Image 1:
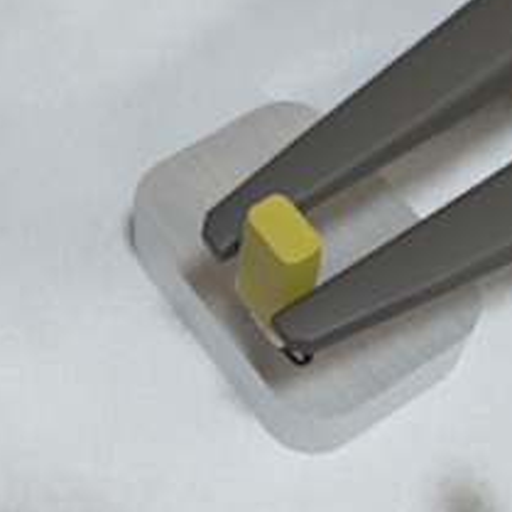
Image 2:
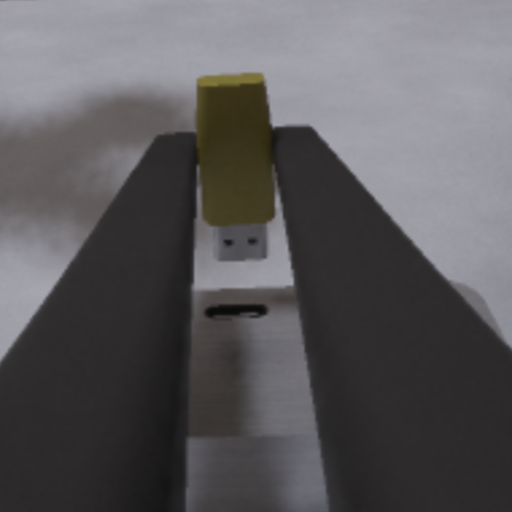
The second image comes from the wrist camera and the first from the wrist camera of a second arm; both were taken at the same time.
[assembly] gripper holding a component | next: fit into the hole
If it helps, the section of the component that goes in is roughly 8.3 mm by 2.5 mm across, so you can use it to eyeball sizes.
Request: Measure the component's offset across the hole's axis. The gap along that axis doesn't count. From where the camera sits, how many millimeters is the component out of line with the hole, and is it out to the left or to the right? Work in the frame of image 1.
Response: 3.5 mm, to the left
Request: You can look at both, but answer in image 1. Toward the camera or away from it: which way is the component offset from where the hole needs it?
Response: Toward
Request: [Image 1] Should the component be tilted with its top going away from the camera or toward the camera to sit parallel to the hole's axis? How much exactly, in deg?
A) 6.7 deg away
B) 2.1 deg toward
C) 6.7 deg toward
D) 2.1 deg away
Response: D
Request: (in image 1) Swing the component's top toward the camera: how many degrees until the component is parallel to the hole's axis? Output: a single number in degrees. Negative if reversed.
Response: -2.1
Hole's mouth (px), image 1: (288, 340)
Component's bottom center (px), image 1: (268, 324)
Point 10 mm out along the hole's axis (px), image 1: (295, 309)
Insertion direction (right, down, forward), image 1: [0.00, 0.49, 0.87]
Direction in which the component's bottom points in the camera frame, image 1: [0.00, 0.46, 0.89]
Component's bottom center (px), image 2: (241, 258)
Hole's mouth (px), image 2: (236, 311)
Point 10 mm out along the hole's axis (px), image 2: (234, 254)
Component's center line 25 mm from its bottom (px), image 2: (232, 102)
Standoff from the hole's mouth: 7.3 mm
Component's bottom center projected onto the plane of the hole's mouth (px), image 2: (243, 298)
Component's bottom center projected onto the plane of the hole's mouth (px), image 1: (264, 347)
